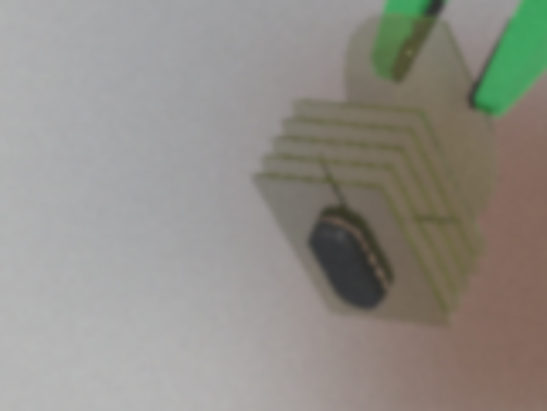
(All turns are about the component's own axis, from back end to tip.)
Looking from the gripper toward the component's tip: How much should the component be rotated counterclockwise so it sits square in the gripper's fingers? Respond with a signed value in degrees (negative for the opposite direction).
17
